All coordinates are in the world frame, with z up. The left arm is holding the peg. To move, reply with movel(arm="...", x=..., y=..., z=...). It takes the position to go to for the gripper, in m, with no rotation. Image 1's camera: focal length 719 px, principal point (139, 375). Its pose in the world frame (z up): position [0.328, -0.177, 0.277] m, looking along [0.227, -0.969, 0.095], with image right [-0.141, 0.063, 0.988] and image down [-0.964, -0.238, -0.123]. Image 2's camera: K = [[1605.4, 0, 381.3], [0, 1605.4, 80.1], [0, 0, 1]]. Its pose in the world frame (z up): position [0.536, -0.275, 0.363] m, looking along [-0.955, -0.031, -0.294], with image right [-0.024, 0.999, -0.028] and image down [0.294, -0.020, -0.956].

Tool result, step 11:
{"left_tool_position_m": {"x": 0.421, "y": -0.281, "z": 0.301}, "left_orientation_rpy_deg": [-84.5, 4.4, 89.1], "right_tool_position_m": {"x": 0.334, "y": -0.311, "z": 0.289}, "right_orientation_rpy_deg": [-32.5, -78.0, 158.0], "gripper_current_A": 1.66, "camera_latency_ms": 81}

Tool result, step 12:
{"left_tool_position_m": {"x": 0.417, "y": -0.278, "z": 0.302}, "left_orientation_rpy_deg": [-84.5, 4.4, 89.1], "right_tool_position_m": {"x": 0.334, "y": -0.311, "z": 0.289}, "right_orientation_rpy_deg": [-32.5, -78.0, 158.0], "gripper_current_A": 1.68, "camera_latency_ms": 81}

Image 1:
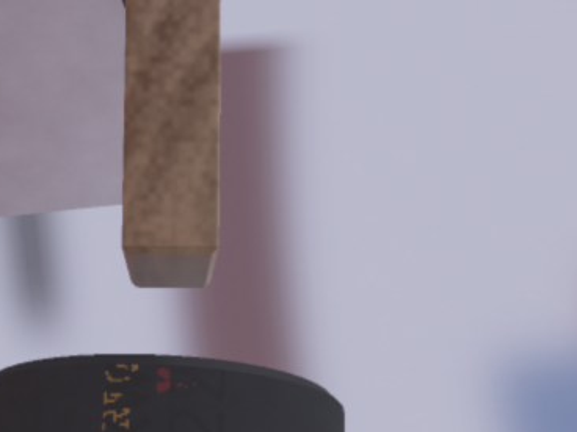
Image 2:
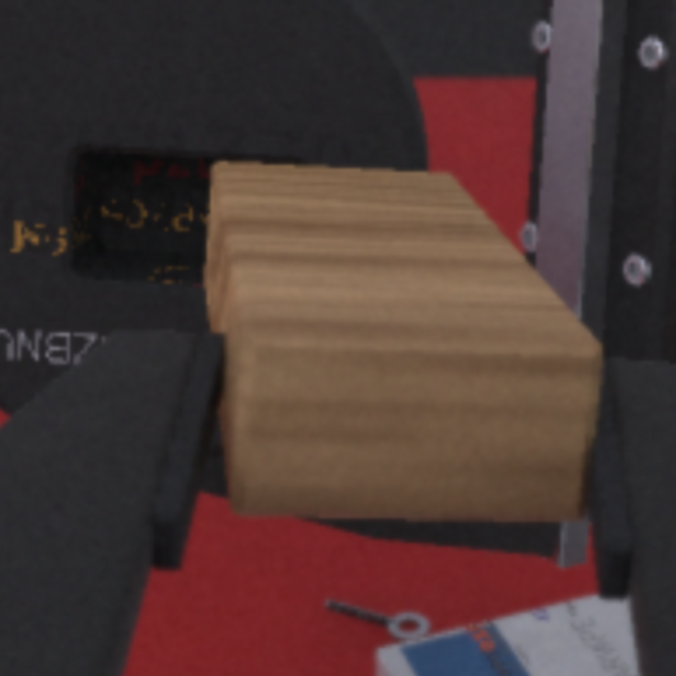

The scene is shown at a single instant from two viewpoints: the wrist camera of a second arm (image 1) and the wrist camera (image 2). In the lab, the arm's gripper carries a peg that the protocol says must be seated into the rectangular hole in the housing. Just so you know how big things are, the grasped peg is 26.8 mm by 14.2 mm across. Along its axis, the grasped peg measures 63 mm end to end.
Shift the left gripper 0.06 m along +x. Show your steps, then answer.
Now at {"x": 0.417, "y": -0.278, "z": 0.302}
Move by {"x": 0.060, "y": 0.000, "z": 0.000}
x: 0.417 + 0.060 = 0.477
y: -0.278 + 0.000 = -0.278
z: 0.302 + 0.000 = 0.302
Answer: movel(arm="left", x=0.477, y=-0.278, z=0.302)
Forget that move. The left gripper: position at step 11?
{"x": 0.421, "y": -0.281, "z": 0.301}
